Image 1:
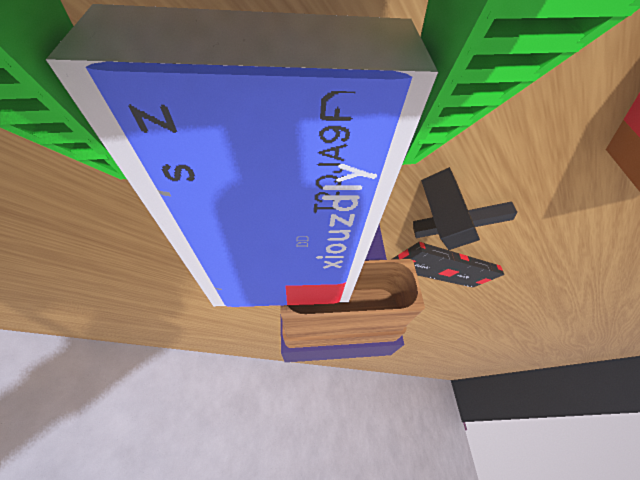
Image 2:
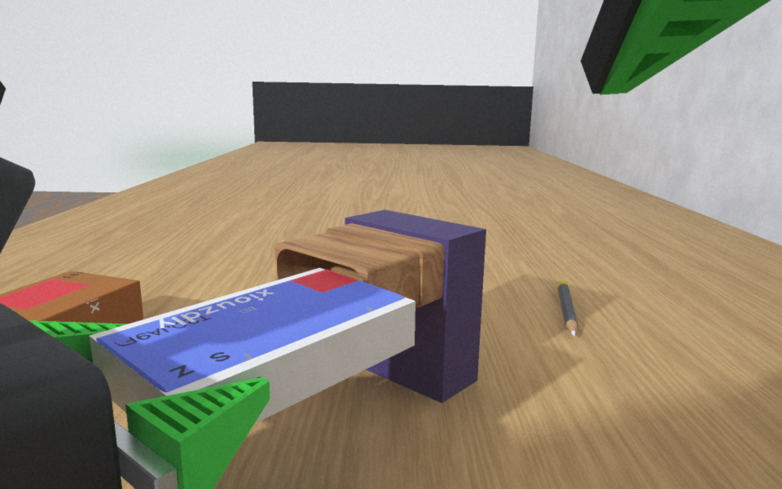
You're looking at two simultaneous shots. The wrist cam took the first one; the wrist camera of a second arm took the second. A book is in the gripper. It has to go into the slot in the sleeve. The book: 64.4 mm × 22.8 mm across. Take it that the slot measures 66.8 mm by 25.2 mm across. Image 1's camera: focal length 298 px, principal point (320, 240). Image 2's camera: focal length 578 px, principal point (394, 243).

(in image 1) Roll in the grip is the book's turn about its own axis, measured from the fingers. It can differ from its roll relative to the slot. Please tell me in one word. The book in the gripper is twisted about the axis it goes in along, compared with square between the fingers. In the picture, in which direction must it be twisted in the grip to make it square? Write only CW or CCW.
CCW

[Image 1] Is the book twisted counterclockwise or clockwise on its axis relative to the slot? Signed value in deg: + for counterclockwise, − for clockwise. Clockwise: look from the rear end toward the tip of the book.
-1

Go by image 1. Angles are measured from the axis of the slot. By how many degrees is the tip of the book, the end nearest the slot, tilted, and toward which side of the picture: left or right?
2° to the left

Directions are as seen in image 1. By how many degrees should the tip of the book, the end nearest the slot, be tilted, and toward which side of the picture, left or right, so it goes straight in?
2° to the right

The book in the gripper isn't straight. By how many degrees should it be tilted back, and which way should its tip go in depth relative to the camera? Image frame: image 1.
2°, tip away from the camera

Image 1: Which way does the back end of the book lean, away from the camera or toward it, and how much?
Away from the camera, 2 degrees.
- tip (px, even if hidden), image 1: (283, 283)
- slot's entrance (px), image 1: (350, 286)
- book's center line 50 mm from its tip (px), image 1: (277, 224)
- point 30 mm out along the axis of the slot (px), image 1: (359, 258)
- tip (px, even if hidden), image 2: (363, 303)
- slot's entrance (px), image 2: (318, 281)
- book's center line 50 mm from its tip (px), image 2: (275, 336)
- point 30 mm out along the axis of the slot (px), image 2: (269, 296)
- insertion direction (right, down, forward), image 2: [0.66, -0.18, 0.73]
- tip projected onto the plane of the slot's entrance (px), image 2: (365, 303)
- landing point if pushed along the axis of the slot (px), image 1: (283, 284)
